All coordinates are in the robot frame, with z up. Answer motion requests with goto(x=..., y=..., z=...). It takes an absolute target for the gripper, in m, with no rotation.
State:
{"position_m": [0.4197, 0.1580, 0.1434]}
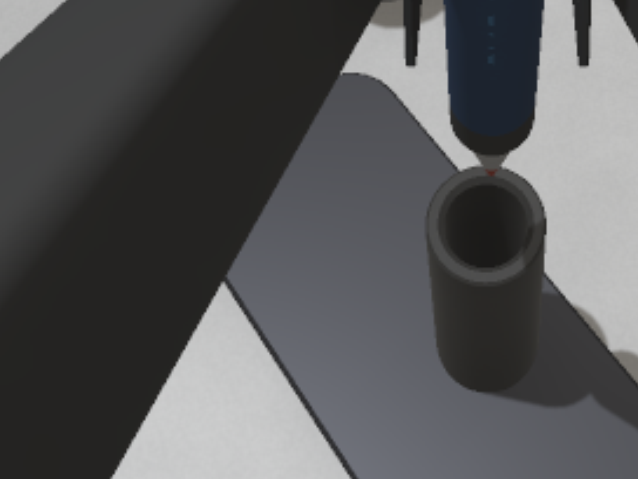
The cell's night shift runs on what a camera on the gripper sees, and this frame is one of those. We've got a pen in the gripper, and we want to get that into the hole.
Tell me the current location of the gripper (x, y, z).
[0.4197, 0.1580, 0.1434]
